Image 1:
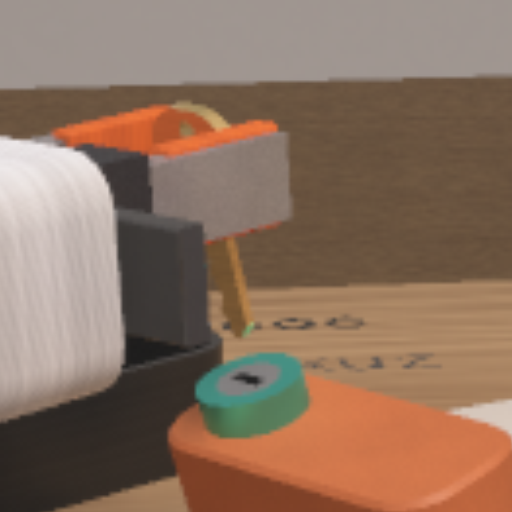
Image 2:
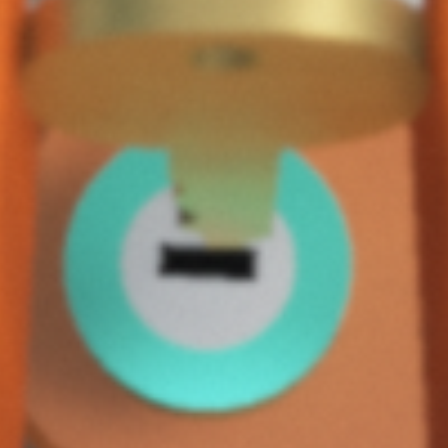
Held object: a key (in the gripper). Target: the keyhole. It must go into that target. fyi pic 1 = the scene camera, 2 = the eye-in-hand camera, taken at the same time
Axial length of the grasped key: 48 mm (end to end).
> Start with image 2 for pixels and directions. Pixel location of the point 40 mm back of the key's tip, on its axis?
[224, 51]
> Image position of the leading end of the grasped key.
[221, 232]
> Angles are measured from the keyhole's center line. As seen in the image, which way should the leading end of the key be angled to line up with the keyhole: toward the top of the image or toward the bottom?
top
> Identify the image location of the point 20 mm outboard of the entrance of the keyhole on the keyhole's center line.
[206, 208]
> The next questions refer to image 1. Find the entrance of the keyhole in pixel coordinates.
[248, 379]
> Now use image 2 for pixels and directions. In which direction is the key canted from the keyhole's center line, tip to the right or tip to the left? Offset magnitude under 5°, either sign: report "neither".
neither
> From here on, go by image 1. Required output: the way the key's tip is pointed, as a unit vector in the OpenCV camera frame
[0.20, 0.87, 0.46]
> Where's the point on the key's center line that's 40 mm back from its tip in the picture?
[196, 145]
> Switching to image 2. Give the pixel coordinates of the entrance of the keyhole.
[208, 262]
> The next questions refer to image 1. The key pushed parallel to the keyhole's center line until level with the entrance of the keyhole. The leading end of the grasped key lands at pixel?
[253, 379]
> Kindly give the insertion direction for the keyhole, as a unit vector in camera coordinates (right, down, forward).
[0.23, 0.84, 0.49]
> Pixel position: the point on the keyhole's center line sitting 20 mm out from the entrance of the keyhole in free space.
[223, 288]
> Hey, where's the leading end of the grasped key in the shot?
[241, 335]
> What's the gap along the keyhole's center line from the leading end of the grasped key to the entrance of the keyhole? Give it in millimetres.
10 mm
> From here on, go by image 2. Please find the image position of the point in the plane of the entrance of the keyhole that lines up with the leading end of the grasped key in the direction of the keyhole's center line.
[221, 257]
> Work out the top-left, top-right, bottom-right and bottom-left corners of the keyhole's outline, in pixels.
[159, 242], [259, 248], [257, 282], [157, 277]
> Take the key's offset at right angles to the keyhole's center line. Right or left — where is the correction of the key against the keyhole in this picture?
Left
